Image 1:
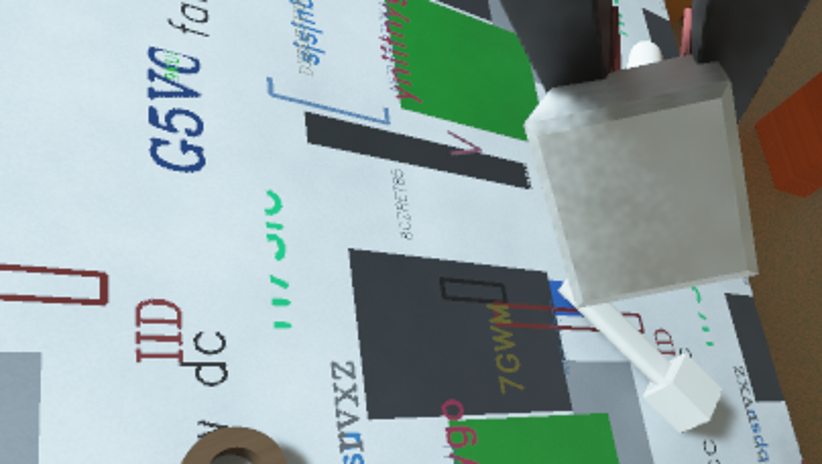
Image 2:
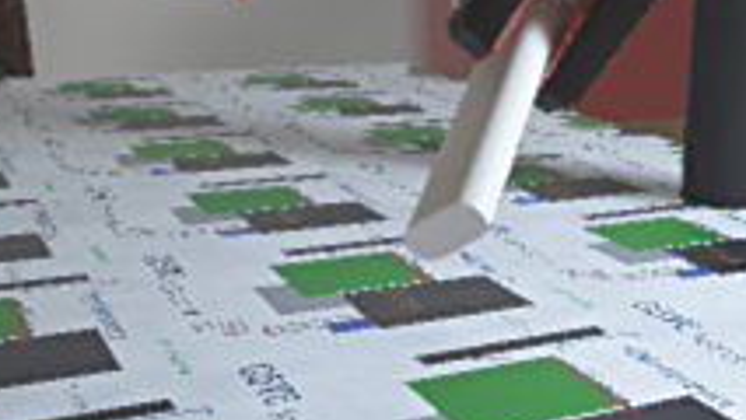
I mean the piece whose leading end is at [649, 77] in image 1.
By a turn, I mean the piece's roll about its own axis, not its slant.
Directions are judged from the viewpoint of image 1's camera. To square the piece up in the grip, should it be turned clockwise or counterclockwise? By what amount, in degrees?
Clockwise, 13°

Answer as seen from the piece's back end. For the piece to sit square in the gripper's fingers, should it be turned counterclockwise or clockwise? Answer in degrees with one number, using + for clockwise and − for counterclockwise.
13

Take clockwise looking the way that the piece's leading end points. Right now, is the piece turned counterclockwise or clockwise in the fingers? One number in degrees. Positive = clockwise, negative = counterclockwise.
-13
